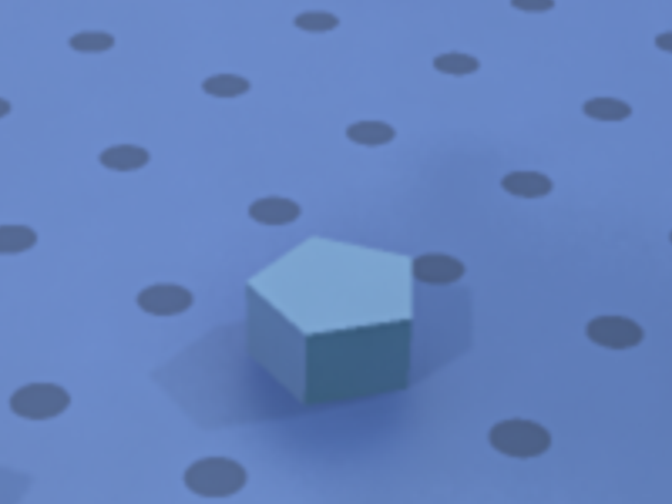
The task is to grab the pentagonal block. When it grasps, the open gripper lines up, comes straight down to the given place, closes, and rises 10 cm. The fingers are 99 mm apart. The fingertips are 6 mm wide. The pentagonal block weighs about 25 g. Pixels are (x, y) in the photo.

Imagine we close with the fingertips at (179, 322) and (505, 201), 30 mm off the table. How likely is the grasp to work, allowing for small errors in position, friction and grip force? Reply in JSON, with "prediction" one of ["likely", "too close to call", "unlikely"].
{"prediction": "unlikely"}
